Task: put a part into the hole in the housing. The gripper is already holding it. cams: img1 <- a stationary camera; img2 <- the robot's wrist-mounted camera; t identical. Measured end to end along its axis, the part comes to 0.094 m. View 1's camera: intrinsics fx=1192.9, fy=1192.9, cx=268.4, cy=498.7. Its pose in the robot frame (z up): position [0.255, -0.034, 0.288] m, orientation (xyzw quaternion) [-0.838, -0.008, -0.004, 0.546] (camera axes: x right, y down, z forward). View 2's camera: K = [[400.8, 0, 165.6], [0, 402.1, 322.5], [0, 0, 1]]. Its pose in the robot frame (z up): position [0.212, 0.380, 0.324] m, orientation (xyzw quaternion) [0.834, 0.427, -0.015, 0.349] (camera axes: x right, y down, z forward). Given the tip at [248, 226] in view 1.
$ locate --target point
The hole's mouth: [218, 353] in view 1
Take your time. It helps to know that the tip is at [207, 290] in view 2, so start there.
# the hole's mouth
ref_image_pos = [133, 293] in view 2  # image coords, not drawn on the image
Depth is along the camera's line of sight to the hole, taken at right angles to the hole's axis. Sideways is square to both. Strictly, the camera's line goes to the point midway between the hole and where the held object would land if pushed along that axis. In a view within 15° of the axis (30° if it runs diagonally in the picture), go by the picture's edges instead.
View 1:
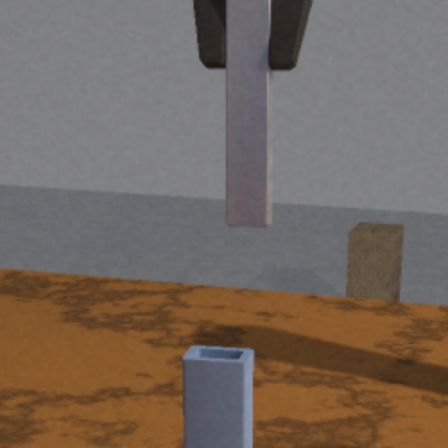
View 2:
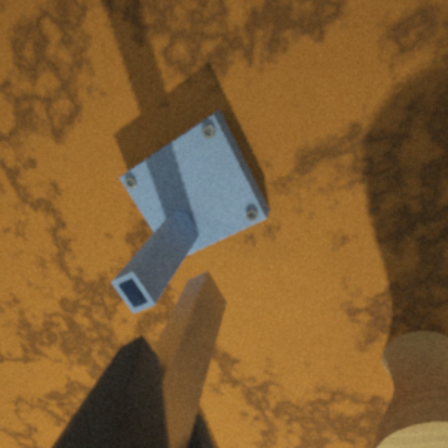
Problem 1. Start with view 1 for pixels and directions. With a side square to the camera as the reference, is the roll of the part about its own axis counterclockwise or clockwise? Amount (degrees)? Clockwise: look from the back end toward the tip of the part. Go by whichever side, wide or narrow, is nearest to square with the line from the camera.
Clockwise, 10 degrees

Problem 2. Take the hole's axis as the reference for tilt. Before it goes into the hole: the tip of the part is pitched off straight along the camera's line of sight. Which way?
Toward the lens

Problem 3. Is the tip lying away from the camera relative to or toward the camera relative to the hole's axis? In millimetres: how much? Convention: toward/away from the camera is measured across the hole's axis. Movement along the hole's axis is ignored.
Away, 43.6 mm

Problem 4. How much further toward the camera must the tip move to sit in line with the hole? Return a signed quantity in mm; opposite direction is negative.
43.6
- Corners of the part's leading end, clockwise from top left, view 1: [228, 226], [232, 224], [269, 225], [265, 227]
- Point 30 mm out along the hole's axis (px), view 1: [218, 242]
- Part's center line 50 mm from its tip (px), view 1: [249, 43]
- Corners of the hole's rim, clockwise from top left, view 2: [117, 284], [131, 277], [148, 302], [134, 308]
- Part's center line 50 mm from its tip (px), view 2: [166, 400]
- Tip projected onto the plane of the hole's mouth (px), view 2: [224, 254]
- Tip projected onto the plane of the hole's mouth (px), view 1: [248, 311]
